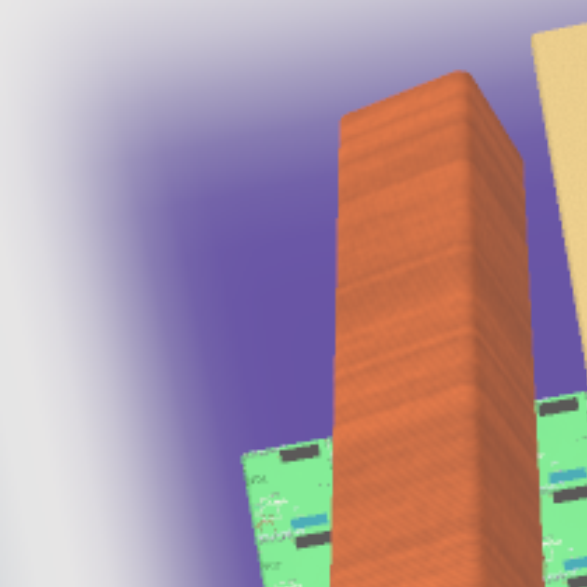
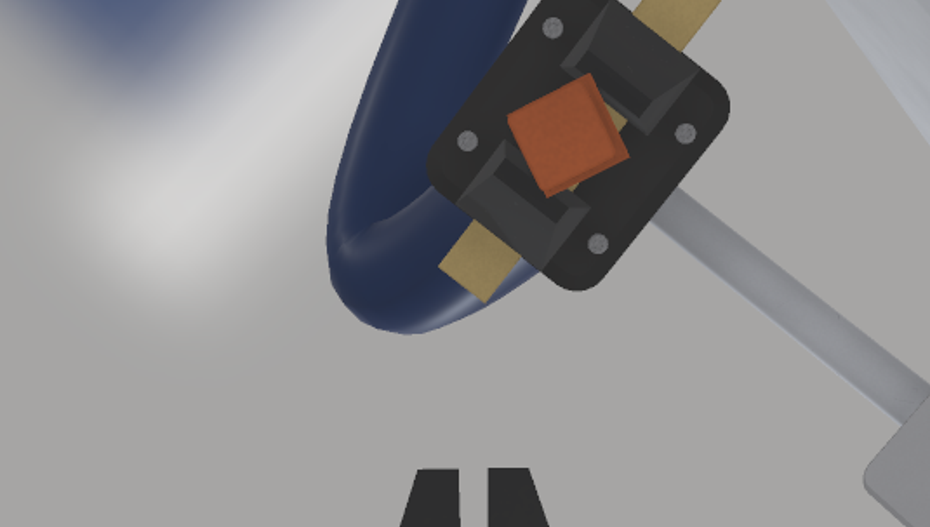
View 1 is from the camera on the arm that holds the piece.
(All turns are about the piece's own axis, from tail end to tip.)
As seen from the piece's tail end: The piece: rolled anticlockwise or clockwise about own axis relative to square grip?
Anticlockwise
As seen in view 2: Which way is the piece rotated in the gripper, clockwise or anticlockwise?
Clockwise
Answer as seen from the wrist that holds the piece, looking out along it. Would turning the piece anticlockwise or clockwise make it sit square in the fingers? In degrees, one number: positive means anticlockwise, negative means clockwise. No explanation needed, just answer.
-25.8
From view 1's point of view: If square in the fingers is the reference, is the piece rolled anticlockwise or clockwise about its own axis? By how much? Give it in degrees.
Anticlockwise, 25.8°
